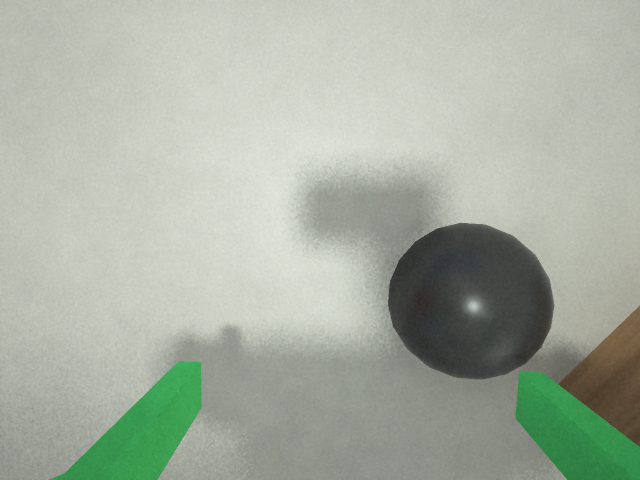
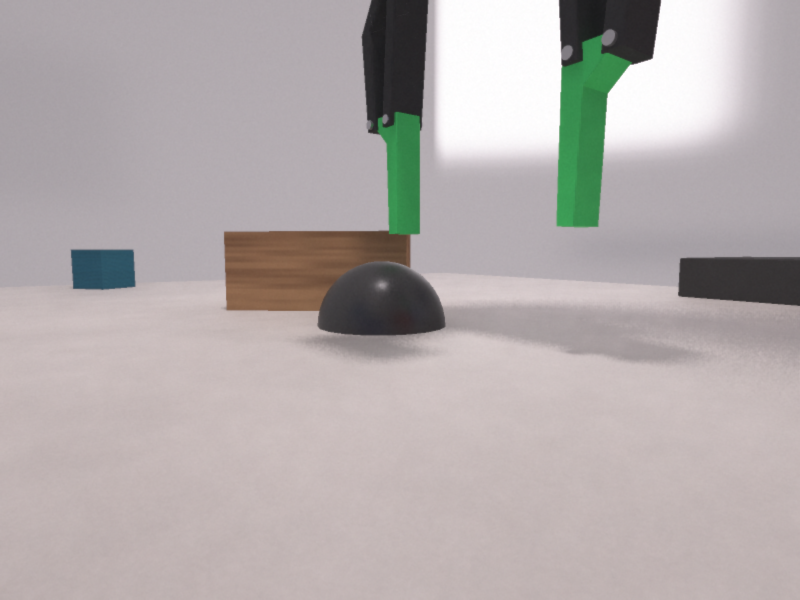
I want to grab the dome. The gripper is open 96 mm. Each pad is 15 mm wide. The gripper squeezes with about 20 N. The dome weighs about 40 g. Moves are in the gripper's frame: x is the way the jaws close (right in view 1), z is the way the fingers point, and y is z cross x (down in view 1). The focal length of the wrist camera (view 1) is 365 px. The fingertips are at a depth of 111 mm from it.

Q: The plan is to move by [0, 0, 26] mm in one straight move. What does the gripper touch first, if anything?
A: The dome
